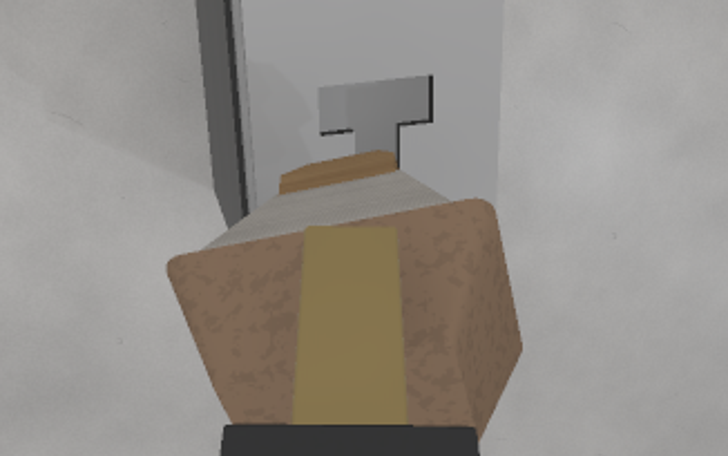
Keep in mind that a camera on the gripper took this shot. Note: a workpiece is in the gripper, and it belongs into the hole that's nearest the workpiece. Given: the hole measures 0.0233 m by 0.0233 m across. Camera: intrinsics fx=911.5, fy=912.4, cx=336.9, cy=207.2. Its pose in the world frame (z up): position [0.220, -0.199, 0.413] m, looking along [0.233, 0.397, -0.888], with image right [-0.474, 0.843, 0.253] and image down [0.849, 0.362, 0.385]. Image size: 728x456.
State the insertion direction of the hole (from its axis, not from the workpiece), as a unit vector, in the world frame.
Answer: [0.00, 0.00, -1.00]

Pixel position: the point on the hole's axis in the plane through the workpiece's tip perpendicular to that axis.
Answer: (394, 156)

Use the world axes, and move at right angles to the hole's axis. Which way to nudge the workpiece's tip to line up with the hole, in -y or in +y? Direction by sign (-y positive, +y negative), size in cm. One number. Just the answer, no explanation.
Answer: -0.5

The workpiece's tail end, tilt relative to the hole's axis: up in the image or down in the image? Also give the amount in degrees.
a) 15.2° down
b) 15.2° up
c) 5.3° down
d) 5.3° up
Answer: a

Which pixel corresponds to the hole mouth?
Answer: (377, 137)

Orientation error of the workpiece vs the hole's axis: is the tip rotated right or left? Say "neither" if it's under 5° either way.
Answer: right

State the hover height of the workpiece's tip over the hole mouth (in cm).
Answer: 1.1

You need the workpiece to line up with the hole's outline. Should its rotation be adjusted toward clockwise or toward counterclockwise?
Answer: It should be adjusted toward clockwise.

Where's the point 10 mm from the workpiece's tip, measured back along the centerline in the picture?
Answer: (350, 219)

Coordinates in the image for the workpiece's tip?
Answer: (351, 185)

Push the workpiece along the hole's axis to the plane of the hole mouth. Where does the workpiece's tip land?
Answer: (336, 164)

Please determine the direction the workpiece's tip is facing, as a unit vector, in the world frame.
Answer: [-0.35, 0.10, -0.93]

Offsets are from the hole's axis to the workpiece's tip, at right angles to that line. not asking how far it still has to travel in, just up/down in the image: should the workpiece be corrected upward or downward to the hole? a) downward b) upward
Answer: b

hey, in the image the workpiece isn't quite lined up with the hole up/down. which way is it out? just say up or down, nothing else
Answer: down

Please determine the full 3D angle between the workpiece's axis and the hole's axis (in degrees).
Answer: 21.6
